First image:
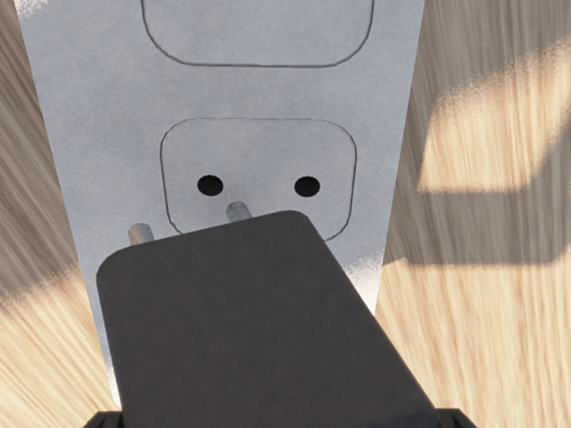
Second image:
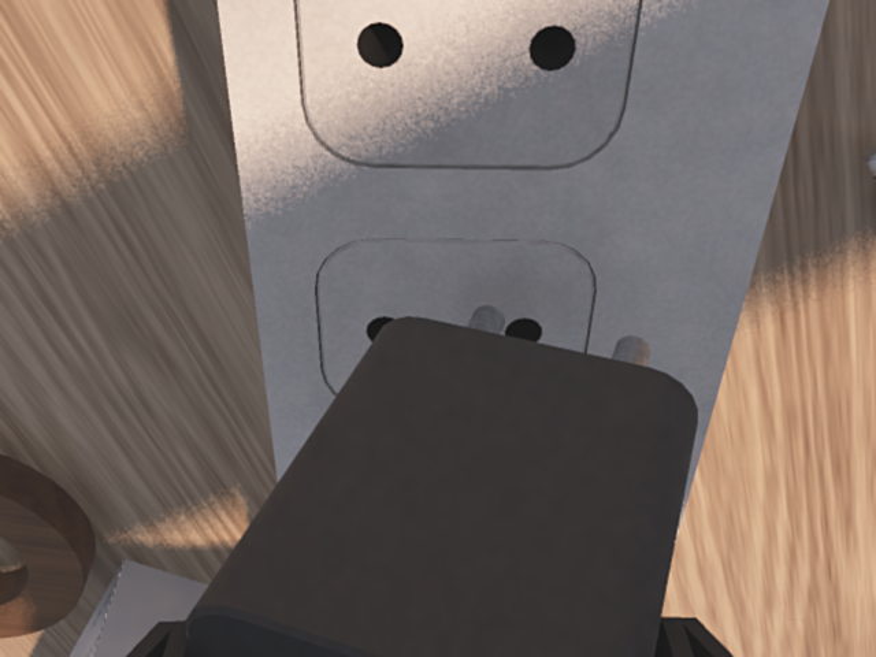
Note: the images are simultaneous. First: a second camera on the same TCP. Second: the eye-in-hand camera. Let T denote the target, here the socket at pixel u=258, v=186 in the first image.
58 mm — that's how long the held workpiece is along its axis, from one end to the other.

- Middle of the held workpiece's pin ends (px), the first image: [188, 219]
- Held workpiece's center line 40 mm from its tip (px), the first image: [255, 380]
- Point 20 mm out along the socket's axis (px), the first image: [256, 253]
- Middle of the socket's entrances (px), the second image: [454, 332]
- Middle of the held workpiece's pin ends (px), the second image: [560, 331]
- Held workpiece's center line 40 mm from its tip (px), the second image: [462, 567]
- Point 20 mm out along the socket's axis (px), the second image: [458, 435]
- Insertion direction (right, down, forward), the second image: [-0.01, -0.61, 0.79]
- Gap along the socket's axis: 5 mm
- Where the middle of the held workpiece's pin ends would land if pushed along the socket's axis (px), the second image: [555, 307]
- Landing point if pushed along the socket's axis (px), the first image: [191, 203]

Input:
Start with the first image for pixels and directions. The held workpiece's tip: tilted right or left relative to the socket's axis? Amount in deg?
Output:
Left, 20°

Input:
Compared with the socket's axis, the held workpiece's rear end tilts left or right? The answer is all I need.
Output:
Right

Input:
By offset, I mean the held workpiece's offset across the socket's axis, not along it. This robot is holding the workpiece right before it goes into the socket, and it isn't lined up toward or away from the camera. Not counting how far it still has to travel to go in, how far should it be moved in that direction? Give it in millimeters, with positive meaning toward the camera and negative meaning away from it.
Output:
+6 mm

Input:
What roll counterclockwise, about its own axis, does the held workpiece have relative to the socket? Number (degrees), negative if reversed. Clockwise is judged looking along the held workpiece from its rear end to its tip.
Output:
1

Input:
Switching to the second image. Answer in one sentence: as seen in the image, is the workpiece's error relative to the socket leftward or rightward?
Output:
Its error is rightward.
